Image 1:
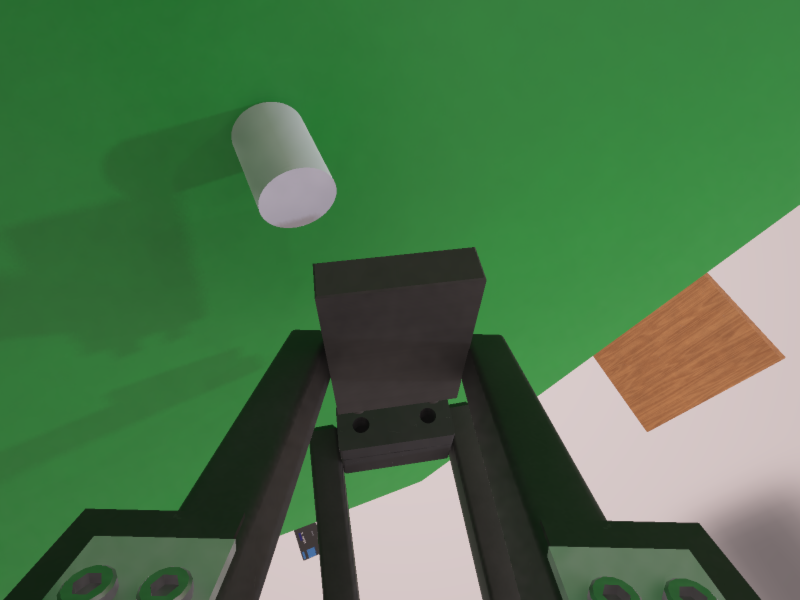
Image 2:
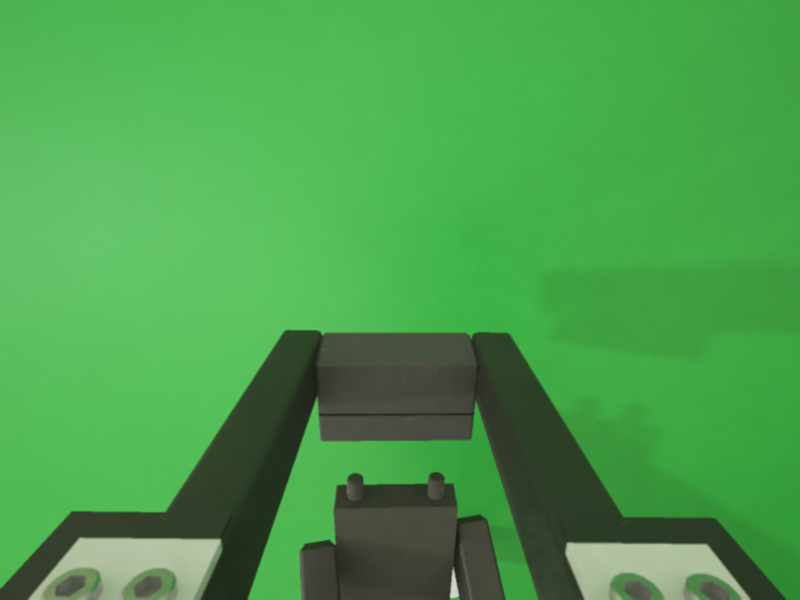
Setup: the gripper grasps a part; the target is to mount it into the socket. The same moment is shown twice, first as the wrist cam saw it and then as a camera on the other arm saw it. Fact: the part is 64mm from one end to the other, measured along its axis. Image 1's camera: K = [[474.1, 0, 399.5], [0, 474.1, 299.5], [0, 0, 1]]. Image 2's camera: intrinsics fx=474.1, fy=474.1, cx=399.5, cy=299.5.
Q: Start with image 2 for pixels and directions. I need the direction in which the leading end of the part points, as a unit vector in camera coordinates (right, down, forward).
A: [0.01, -0.91, -0.41]
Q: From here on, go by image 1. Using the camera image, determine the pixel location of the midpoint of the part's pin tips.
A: (395, 402)
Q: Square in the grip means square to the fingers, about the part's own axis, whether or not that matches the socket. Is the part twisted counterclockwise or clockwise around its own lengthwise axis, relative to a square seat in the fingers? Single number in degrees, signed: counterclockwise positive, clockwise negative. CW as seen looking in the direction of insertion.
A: 10
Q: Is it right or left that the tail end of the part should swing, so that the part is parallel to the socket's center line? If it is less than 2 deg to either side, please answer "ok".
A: ok
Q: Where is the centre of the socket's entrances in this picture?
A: (394, 420)
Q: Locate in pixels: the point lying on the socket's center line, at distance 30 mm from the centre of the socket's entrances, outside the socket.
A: (395, 378)
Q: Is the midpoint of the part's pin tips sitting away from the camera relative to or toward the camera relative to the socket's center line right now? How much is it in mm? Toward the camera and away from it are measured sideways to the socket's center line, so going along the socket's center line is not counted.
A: toward, 2 mm
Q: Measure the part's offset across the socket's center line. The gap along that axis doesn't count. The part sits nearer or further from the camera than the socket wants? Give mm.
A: Nearer, 2 mm.
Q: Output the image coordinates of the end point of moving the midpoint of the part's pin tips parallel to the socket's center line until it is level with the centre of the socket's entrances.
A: (394, 426)
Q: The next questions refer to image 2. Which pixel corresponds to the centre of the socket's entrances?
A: (395, 420)
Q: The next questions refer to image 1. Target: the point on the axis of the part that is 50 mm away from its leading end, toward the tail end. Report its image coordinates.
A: (397, 309)
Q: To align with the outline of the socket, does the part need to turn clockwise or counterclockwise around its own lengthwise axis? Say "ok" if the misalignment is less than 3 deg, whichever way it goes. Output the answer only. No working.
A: ok
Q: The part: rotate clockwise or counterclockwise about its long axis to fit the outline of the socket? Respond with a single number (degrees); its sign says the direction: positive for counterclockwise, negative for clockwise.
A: 0
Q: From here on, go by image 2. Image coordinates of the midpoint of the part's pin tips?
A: (395, 477)
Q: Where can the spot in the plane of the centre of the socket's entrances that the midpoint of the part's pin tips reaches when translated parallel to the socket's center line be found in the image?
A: (396, 426)
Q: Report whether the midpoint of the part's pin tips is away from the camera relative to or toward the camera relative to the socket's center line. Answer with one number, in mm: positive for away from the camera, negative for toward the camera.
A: -2
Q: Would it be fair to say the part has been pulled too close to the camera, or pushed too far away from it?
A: pulled
